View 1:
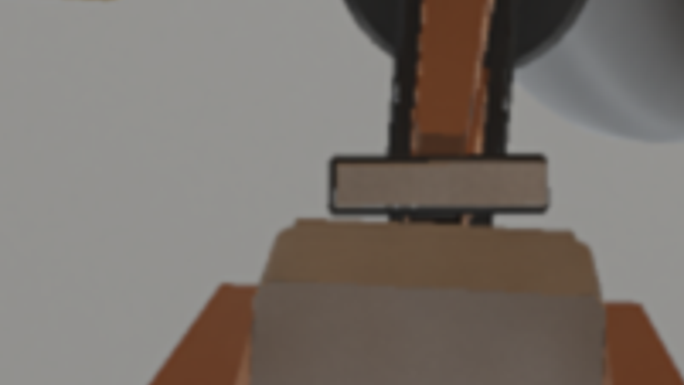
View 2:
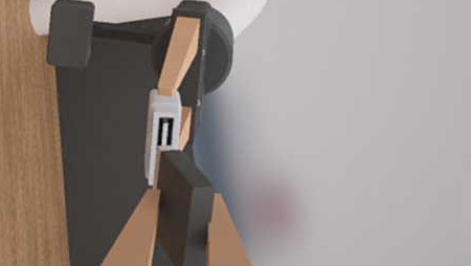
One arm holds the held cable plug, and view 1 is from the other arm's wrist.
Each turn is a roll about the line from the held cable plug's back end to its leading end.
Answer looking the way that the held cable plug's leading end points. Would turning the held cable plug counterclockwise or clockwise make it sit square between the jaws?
counterclockwise
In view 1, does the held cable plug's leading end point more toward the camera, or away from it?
toward
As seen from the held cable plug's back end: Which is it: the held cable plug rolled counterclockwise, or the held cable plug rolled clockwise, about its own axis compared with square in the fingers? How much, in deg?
clockwise, 3 degrees
